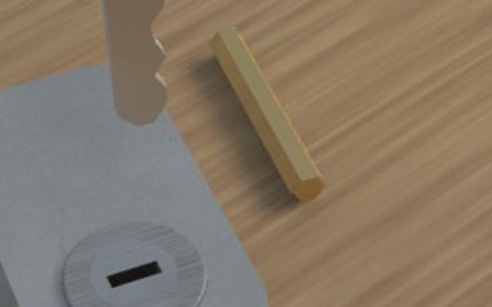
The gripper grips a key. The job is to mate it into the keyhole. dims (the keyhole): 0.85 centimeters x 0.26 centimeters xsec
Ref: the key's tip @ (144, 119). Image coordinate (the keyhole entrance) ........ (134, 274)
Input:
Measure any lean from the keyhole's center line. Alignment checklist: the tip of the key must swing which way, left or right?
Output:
left

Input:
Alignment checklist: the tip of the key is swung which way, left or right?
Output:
right

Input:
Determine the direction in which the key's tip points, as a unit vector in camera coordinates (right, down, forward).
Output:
[0.05, 0.51, 0.86]

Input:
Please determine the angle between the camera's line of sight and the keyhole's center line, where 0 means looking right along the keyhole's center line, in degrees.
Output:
38.8

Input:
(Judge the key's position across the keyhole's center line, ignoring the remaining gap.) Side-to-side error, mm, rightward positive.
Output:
2.5 mm

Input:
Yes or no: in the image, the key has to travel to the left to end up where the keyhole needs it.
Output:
Yes

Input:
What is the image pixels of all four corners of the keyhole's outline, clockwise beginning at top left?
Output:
(106, 276), (156, 260), (162, 272), (111, 288)

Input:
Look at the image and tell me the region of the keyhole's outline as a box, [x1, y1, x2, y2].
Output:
[106, 260, 162, 288]

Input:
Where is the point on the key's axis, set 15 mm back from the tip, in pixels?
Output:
(137, 42)

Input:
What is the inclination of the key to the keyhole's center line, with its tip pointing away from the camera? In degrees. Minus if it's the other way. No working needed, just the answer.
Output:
+2.8

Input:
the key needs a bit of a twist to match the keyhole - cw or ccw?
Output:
ccw

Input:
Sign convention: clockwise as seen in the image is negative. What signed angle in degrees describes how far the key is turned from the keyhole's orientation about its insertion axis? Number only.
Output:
-4.2

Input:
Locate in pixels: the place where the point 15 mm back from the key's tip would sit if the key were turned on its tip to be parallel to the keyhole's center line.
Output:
(141, 37)

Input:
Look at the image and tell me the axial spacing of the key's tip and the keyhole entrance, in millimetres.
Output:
28.0

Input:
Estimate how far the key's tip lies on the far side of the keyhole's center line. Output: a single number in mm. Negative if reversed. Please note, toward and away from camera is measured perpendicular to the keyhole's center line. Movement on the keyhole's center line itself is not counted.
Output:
+5.6

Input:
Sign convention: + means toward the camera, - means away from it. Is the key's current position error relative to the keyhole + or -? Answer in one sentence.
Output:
The error is -.

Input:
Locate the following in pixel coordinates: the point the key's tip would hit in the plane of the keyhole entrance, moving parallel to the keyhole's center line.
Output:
(148, 246)

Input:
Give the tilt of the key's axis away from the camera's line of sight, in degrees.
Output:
42.6

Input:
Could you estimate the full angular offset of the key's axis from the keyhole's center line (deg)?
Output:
3.5
